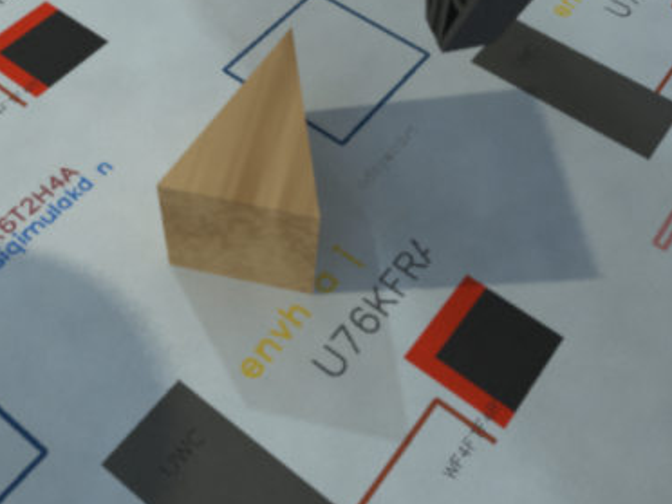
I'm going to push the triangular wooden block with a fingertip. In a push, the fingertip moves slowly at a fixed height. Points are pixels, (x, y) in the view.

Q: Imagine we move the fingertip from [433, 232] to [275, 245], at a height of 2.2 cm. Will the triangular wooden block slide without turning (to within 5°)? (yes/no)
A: no
